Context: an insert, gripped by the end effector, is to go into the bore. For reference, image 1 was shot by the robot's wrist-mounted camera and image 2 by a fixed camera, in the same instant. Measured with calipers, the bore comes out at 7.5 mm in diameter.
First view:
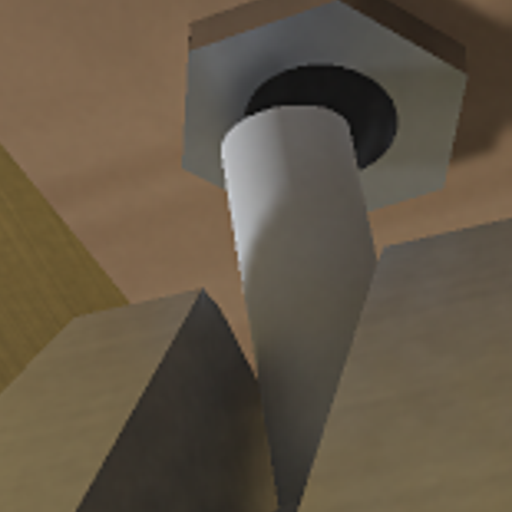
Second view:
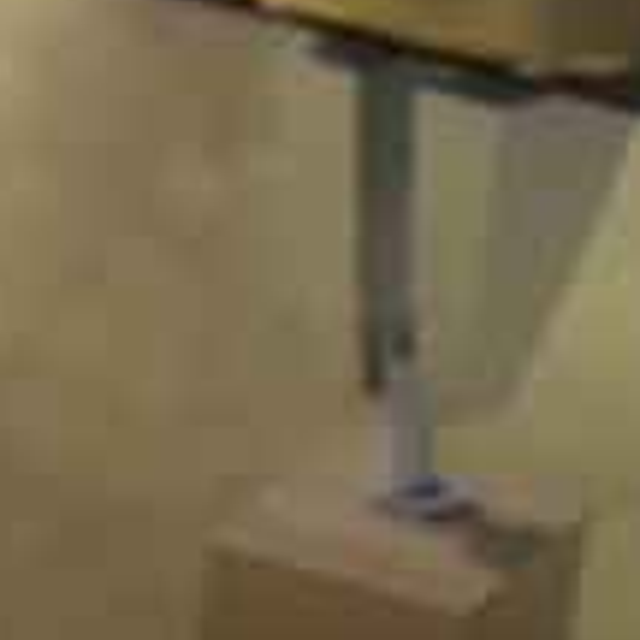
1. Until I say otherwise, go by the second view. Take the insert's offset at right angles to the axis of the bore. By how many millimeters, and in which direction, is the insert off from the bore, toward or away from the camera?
0.9 mm away from the camera

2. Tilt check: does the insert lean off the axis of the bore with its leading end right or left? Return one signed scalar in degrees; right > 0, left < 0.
2

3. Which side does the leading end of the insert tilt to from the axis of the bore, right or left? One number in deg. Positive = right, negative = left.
2

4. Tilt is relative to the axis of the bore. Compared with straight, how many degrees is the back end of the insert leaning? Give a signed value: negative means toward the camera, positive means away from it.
-16°

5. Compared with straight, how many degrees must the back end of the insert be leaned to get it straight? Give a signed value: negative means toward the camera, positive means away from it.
+16°
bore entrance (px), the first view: (321, 123)
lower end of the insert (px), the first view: (286, 143)
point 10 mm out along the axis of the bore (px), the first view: (319, 275)
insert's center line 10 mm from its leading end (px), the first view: (320, 325)
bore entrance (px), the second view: (416, 485)
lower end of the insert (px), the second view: (406, 473)
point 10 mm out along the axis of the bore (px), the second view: (424, 414)
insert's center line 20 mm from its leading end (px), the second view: (412, 352)
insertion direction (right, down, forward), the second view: [-0.02, 0.94, 0.33]
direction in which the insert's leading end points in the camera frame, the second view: [0.10, 0.82, 0.56]
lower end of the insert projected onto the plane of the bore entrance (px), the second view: (405, 481)
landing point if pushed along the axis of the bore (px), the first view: (286, 128)

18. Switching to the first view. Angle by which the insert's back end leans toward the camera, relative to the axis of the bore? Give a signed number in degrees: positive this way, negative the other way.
-13

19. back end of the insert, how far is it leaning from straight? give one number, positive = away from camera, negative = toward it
+13°
